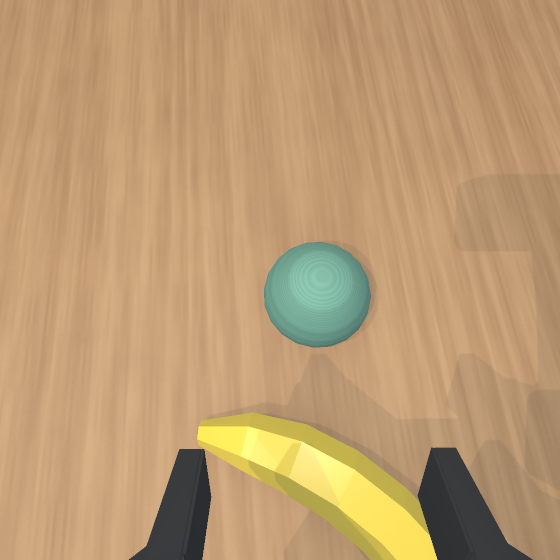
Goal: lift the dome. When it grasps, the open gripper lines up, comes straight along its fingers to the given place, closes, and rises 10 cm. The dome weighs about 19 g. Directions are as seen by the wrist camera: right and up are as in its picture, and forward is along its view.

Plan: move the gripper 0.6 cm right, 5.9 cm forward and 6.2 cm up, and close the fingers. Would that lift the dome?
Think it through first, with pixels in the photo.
Open fingertips: [247, 252] and [386, 252]
Their height above the table: 2.8 cm
Way in: clear.
The fingers overlap it by 0.7 cm from their tips.
They meet a corner or a slope.
That's too steep for friction to hold.
Answer: No

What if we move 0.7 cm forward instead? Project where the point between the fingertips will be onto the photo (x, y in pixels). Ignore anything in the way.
[313, 461]

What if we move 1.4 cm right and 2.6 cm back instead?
[395, 534]

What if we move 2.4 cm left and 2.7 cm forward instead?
[237, 434]
